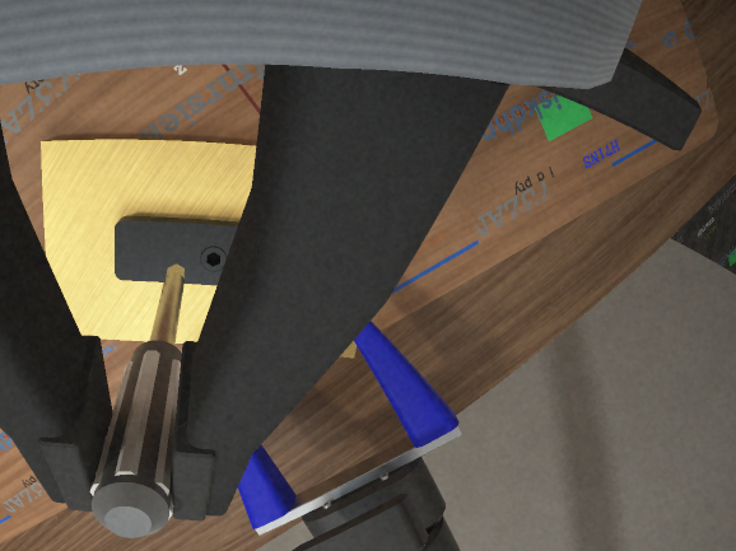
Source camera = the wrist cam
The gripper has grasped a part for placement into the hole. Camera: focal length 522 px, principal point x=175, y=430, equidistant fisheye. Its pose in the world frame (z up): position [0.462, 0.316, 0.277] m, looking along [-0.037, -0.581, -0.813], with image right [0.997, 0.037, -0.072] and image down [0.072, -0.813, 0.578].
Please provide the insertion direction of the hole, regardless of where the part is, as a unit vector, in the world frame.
[0.00, 0.00, -1.00]
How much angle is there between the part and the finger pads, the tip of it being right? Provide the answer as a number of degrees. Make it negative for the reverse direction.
0
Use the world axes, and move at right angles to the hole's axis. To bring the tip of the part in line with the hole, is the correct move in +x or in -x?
+x
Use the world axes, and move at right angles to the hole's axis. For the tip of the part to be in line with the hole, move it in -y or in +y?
-y
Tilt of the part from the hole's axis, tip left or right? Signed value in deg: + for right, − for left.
0
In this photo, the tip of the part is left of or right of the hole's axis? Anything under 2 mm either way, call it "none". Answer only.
left
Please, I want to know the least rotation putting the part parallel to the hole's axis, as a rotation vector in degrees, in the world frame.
[-2, 0, 0]
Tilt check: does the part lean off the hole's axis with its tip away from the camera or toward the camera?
toward
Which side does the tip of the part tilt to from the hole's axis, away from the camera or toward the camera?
toward
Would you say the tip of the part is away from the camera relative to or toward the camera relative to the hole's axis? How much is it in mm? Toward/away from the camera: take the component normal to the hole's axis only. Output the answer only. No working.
toward, 11 mm
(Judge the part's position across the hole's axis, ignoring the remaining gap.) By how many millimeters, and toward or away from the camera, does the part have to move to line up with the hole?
11 mm away from the camera.
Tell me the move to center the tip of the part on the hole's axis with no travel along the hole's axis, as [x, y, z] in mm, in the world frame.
[14.7, -11.4, 0.0]
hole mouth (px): x=213, y=259
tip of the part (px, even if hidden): x=176, y=272
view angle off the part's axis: 21 degrees
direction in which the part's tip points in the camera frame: [0.07, -0.61, 0.79]
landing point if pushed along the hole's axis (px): x=184, y=235
